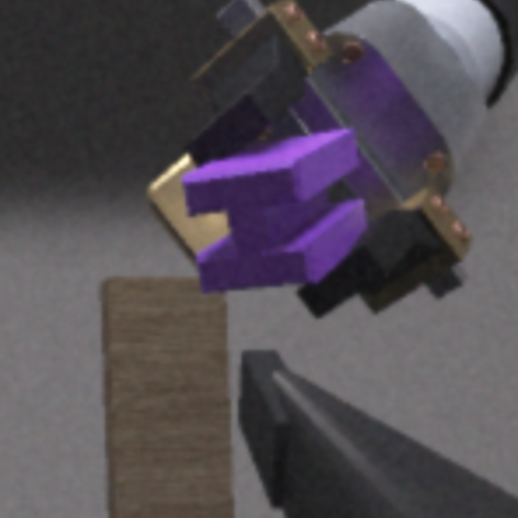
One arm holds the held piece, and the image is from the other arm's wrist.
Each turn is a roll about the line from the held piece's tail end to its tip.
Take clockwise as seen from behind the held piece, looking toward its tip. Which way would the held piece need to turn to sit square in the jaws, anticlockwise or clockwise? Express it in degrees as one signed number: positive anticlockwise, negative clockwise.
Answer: -28.5

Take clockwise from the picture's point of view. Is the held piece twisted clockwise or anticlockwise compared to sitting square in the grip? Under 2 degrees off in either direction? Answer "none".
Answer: clockwise
